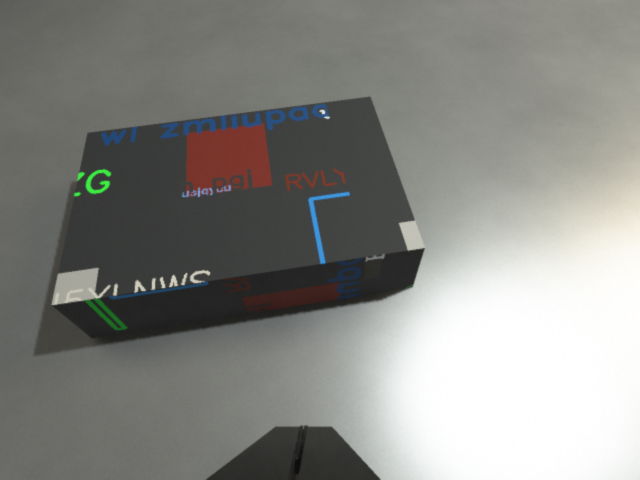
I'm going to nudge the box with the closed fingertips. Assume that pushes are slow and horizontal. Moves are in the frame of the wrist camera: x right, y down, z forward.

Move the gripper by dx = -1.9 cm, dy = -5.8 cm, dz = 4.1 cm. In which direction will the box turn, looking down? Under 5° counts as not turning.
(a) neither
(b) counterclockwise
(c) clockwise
a

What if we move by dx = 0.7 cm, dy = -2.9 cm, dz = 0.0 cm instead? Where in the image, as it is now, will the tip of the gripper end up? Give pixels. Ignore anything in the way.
[324, 345]

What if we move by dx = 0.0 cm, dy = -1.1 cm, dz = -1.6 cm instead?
[302, 418]

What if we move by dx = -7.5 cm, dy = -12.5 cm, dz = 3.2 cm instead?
[125, 95]

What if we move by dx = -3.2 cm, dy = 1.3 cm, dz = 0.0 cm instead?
[210, 470]
